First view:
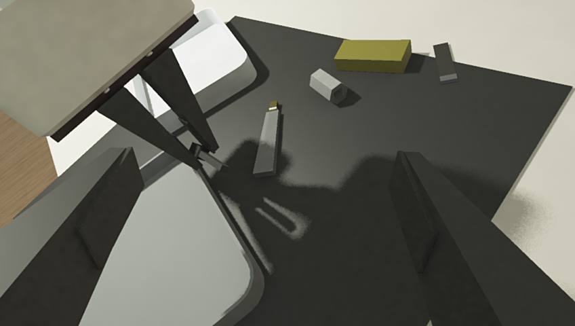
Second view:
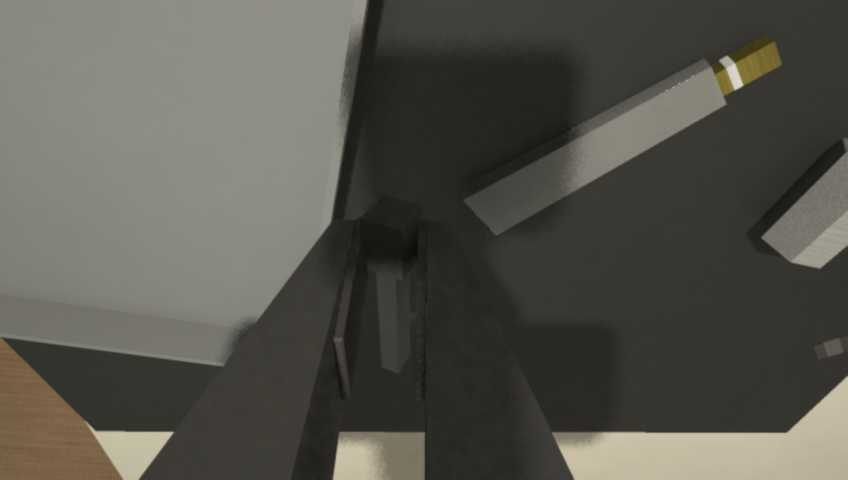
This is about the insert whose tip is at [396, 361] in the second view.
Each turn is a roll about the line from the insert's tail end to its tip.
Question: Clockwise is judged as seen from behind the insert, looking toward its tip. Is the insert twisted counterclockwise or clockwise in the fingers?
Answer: clockwise

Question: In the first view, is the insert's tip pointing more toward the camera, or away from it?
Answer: toward
